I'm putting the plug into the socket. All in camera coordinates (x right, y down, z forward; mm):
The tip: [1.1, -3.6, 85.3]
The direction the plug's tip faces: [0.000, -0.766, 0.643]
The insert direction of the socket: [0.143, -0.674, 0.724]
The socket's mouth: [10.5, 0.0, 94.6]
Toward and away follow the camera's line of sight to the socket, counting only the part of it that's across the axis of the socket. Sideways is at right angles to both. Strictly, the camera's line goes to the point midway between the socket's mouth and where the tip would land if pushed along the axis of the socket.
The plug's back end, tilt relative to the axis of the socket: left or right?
right
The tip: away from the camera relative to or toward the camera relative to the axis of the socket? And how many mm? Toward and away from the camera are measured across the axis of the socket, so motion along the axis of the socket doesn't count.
toward, 8.3 mm
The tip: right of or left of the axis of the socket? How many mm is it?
left, 9.2 mm
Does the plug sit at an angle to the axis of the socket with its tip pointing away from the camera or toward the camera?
toward
